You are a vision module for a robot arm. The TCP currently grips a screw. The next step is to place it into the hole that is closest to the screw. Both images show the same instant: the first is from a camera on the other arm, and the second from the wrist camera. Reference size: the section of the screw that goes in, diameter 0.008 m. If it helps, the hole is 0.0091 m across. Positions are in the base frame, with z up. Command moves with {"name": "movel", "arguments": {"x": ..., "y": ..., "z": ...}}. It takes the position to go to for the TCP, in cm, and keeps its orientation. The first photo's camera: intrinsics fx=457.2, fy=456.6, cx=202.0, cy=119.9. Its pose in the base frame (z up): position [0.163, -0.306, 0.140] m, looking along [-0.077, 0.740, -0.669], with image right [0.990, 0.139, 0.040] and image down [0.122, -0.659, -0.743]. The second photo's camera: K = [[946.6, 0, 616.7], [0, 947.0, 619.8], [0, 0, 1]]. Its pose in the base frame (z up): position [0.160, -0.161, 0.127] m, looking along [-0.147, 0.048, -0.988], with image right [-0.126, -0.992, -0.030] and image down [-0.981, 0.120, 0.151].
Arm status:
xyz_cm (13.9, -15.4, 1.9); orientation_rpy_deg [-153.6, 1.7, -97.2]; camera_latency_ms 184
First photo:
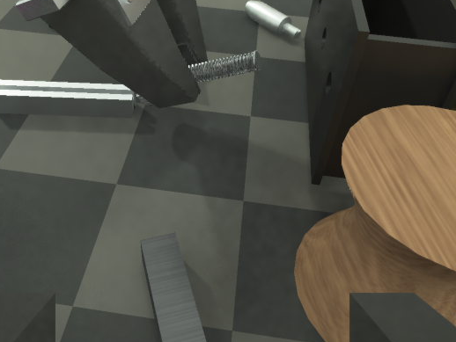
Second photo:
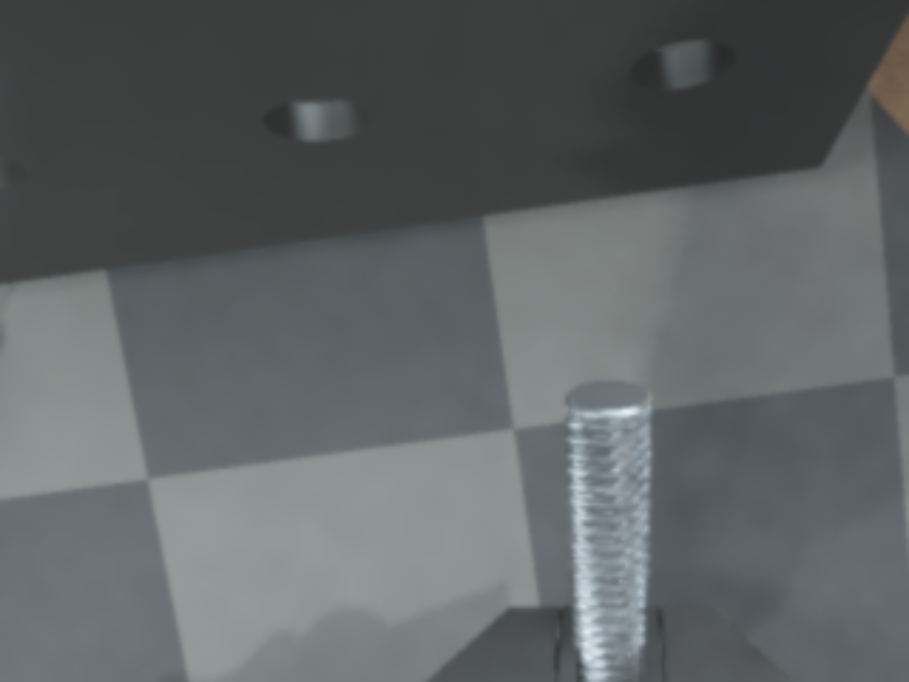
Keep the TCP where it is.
{"name": "movel", "arguments": {"x": 13.9, "y": -15.4, "z": 1.9}}
